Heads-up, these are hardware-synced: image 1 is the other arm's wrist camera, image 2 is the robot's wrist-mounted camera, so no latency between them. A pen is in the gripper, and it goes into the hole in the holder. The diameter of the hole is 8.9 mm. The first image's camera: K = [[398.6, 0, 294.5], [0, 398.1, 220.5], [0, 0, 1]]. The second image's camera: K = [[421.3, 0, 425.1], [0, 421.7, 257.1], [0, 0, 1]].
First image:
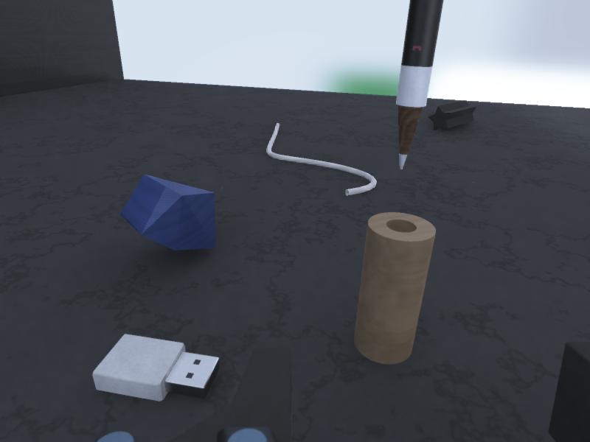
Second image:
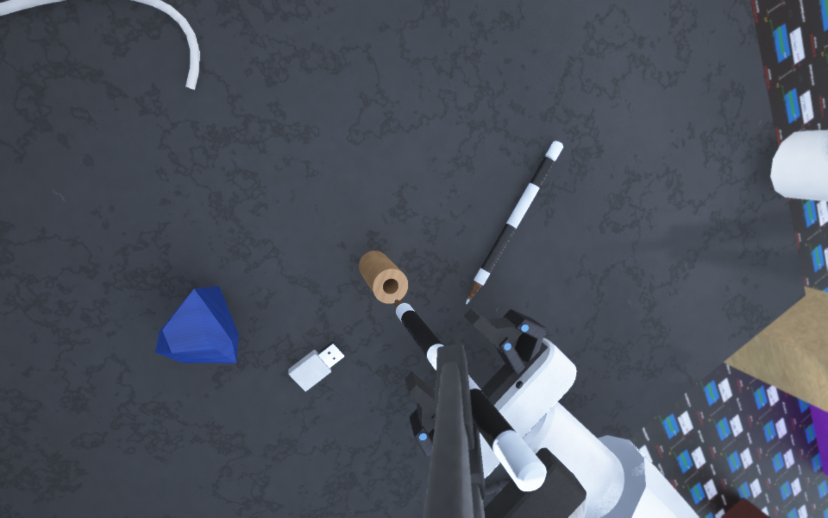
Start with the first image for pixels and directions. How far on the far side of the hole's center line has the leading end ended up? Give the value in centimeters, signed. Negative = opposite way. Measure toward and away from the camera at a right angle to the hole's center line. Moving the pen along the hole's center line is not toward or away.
0.03
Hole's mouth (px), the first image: x=401, y=225
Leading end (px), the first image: x=401, y=168
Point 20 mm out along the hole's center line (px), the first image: x=411, y=160
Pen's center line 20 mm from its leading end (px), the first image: x=412, y=95
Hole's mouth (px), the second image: x=390, y=286
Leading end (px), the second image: x=394, y=298
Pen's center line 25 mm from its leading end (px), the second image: x=408, y=316
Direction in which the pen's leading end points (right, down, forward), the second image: [-0.32, -0.23, 0.92]
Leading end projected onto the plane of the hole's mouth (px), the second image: x=386, y=288
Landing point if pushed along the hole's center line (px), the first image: x=392, y=224
